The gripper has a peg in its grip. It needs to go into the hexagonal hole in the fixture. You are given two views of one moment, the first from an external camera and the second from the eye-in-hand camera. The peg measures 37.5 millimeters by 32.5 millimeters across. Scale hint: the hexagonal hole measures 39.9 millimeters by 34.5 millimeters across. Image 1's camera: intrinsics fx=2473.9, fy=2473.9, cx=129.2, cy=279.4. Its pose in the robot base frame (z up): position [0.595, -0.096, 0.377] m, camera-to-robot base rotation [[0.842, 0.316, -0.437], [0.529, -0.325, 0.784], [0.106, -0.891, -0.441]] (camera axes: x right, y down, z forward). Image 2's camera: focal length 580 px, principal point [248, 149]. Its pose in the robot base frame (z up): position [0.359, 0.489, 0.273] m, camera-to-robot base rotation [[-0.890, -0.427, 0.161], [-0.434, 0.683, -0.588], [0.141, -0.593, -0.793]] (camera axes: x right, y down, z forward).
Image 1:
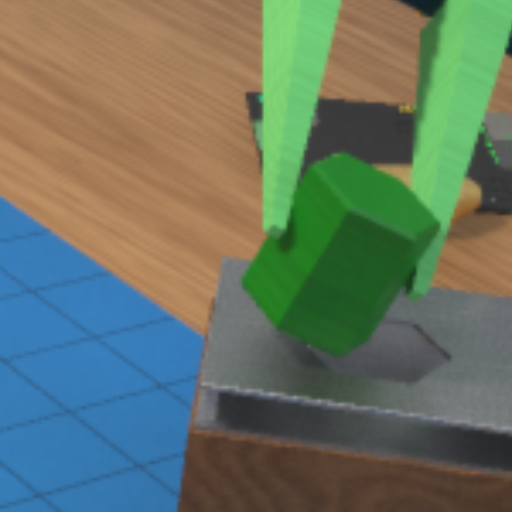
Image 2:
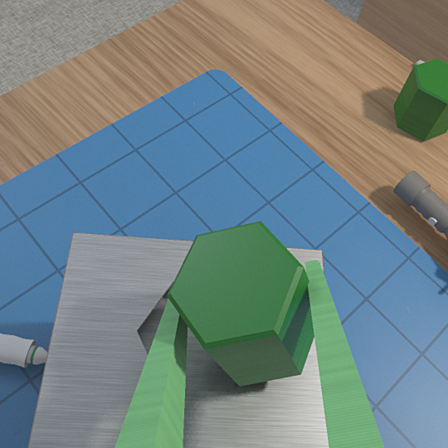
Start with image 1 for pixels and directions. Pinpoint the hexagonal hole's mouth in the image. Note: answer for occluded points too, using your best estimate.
[375, 346]
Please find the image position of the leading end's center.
[302, 314]
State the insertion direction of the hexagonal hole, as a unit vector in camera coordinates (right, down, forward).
[-0.11, 0.89, 0.44]
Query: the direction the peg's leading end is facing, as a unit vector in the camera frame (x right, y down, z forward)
[-0.46, 0.79, 0.41]
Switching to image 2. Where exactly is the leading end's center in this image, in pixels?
[263, 328]
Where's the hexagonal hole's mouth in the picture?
[199, 334]
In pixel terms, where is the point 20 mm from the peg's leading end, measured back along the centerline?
[249, 305]
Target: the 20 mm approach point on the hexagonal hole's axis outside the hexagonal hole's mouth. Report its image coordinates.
[205, 310]
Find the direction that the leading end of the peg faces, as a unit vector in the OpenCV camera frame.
[0.23, 0.57, 0.79]
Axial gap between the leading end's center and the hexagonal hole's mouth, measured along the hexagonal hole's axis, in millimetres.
6 mm
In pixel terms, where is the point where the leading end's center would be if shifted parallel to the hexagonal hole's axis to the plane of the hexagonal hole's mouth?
[260, 335]
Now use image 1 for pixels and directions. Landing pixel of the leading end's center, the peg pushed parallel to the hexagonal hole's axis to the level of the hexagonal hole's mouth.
[299, 336]
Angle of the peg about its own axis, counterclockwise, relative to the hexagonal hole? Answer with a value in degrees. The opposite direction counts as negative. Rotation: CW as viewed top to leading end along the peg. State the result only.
7
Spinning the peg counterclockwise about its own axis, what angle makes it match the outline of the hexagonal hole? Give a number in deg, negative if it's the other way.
-7
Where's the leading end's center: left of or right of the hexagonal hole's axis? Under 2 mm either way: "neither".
Left
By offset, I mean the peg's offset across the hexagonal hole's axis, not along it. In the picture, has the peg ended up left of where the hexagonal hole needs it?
Yes
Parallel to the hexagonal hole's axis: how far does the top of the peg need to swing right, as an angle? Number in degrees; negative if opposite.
-21
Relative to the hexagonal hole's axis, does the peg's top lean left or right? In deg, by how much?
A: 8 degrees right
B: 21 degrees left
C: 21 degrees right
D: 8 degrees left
C
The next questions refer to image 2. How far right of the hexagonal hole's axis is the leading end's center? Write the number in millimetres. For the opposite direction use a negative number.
19
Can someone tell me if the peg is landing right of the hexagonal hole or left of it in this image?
It's landing right of it.
